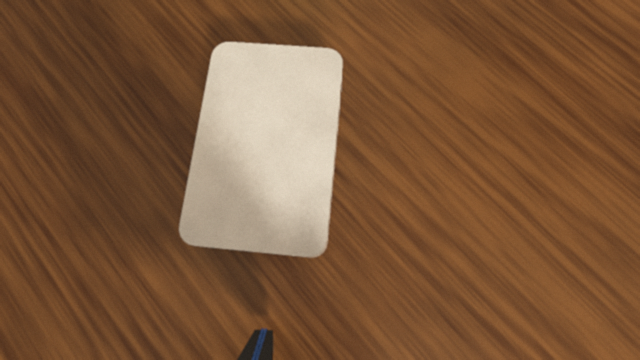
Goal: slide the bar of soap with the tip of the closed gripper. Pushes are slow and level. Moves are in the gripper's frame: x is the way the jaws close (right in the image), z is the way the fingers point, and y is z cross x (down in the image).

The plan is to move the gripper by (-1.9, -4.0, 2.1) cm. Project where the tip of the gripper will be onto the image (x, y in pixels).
(224, 212)

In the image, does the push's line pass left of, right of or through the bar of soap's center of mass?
Left of it

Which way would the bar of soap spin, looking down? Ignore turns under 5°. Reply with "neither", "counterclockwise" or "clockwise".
clockwise
